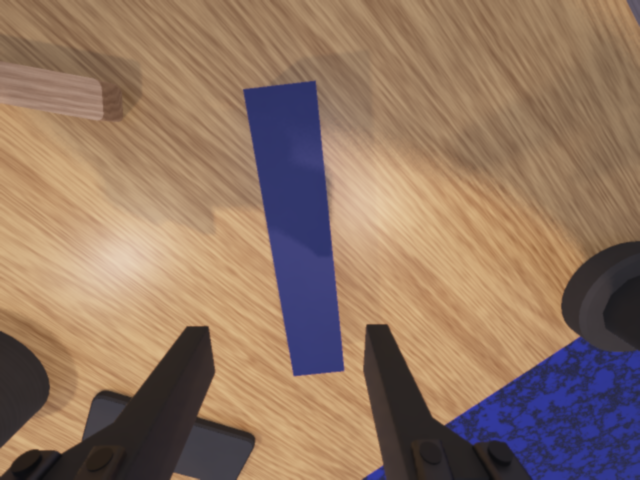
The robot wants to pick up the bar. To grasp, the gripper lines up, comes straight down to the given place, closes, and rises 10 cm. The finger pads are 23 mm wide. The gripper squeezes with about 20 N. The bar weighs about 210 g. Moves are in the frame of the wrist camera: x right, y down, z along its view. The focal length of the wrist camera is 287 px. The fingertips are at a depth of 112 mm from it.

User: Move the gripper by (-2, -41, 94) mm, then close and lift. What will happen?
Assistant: It's held firmly, and lifts cleanly.

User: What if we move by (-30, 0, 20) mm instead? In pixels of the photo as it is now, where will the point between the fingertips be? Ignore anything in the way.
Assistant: (228, 333)

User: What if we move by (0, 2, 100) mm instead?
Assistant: (303, 300)
